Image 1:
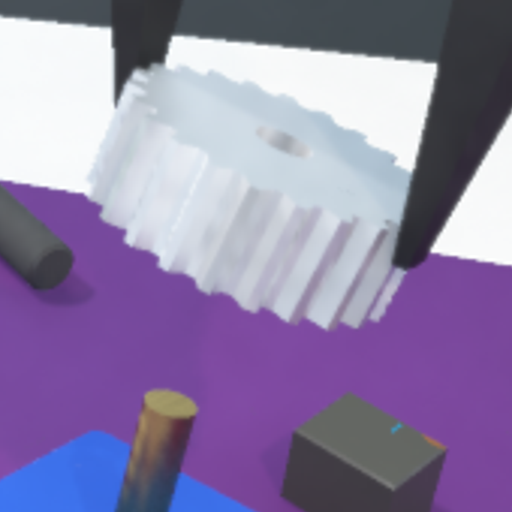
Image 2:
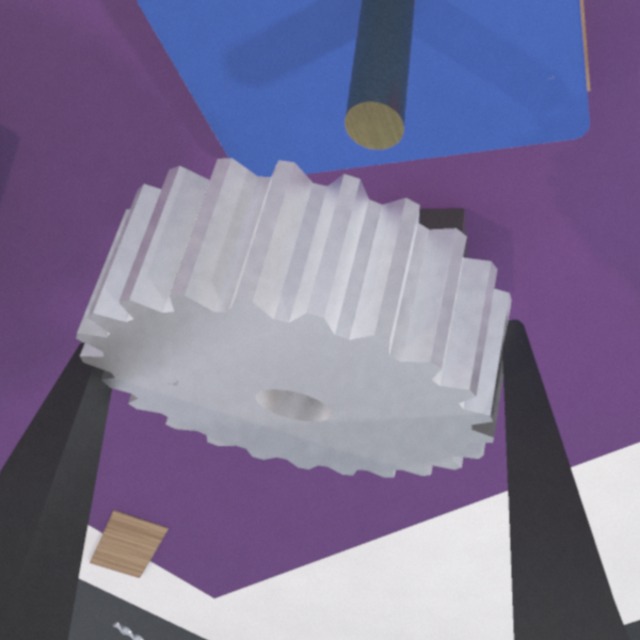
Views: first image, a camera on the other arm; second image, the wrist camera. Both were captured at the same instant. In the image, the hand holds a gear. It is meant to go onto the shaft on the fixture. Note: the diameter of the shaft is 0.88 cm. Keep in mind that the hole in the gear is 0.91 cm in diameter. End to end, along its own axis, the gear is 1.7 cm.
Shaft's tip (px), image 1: (170, 403)
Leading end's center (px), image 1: (236, 238)
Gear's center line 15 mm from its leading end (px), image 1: (279, 151)
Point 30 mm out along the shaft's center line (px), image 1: (215, 235)
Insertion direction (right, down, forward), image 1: [-0.16, 0.86, 0.49]
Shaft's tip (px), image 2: (374, 126)
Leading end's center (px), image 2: (324, 290)
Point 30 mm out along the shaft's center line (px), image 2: (356, 284)
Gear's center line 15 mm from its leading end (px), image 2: (297, 394)
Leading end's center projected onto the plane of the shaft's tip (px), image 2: (347, 126)
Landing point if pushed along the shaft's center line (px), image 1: (188, 415)

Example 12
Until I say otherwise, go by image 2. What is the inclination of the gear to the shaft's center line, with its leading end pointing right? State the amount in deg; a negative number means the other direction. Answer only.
6

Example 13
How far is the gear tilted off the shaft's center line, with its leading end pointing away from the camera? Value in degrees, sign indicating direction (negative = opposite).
-8

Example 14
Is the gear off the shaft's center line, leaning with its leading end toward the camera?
Yes
